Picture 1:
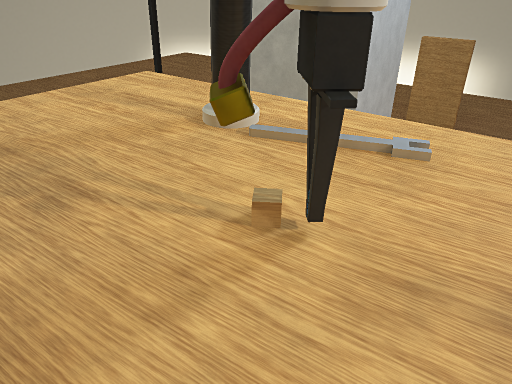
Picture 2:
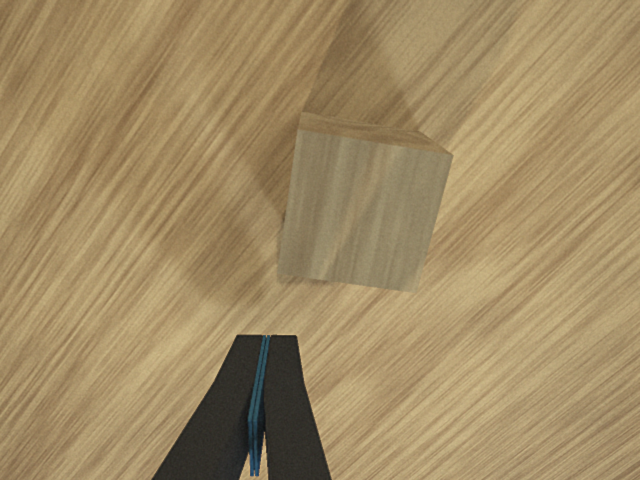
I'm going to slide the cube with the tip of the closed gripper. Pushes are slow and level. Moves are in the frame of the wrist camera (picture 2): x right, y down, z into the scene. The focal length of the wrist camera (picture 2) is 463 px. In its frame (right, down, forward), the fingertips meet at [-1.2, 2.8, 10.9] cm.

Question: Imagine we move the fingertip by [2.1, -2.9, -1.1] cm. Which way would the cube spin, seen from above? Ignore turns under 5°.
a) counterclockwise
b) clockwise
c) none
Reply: a

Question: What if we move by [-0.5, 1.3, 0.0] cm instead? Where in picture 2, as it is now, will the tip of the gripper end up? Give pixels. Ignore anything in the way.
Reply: [245, 412]
